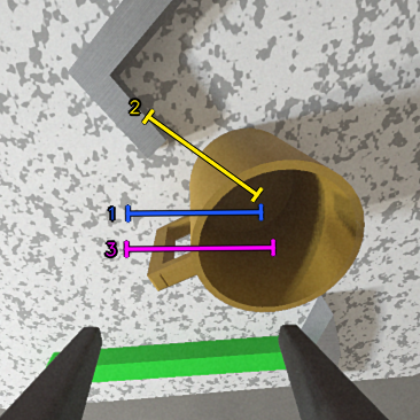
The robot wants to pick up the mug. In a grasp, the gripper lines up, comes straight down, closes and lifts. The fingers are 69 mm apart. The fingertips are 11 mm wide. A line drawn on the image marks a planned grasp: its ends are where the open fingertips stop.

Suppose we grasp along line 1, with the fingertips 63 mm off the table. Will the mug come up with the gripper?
Yes
